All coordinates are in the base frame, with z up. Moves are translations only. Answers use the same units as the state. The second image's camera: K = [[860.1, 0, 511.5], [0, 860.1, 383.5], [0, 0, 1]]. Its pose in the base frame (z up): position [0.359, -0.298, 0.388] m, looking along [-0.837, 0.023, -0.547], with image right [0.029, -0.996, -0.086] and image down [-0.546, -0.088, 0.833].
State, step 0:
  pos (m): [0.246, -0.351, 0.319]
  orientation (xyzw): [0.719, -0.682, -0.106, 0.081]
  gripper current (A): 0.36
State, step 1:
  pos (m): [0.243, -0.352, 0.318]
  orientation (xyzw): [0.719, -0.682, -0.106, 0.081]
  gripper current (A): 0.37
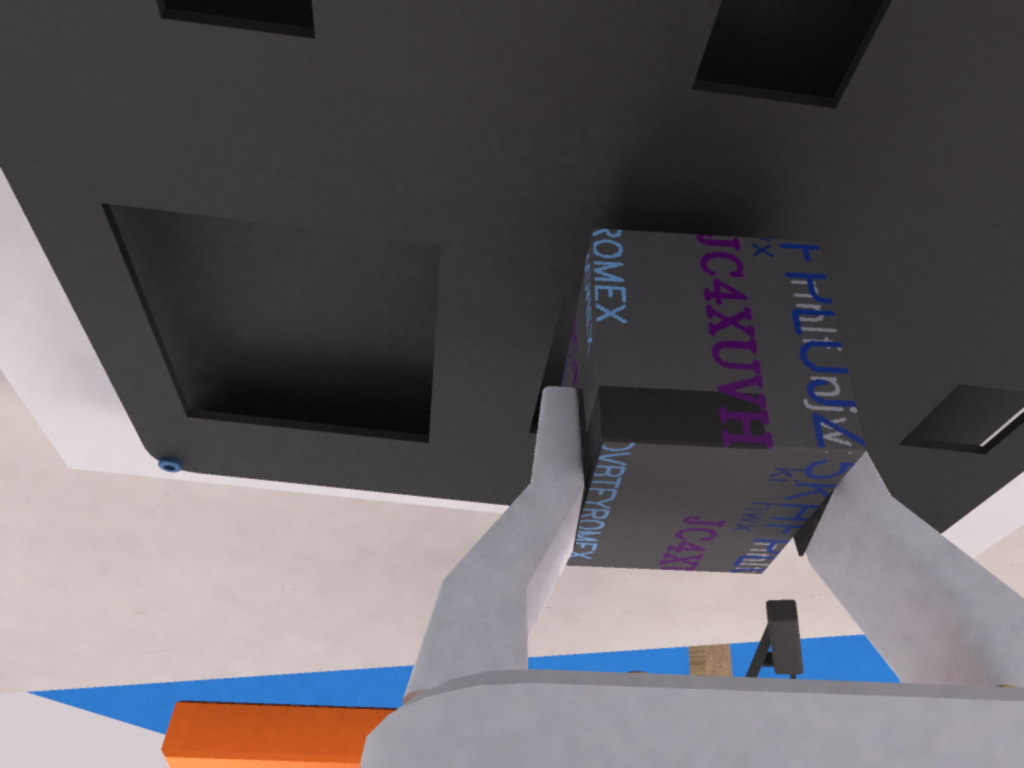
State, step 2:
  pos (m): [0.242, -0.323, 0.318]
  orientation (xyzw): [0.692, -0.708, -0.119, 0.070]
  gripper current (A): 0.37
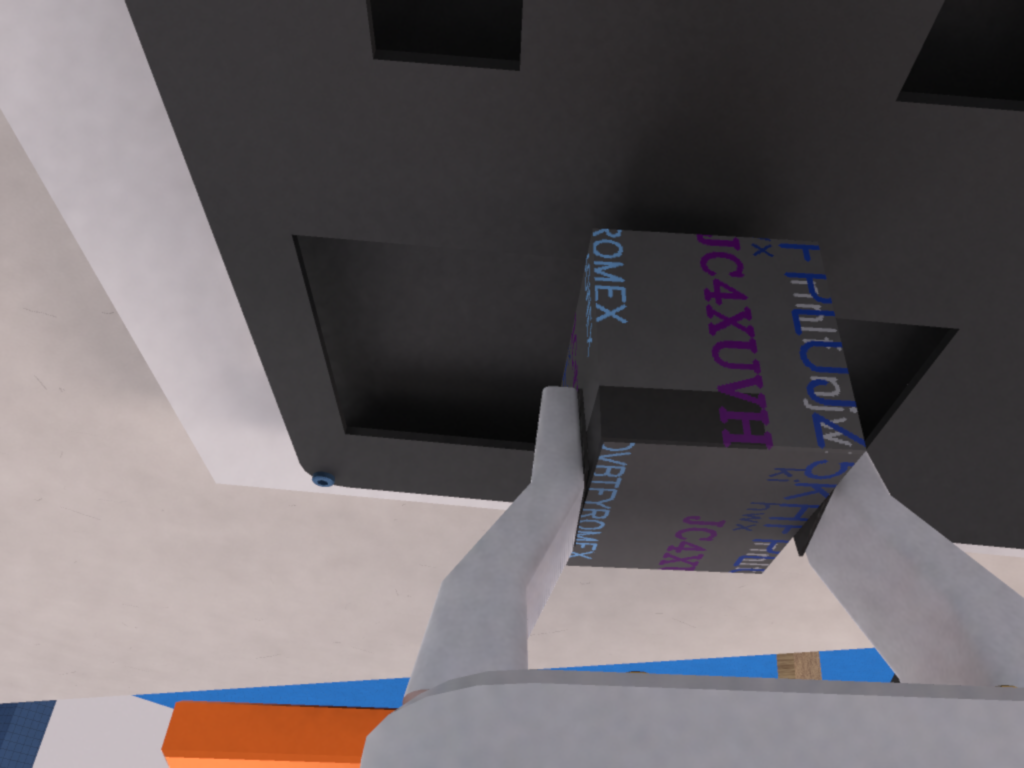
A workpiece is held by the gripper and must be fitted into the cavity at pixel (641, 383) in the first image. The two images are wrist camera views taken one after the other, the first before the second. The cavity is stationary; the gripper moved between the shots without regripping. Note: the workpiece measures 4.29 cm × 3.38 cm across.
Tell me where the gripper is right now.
[0.242, -0.323, 0.318]
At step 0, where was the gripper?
[0.246, -0.351, 0.319]
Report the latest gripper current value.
0.37 A
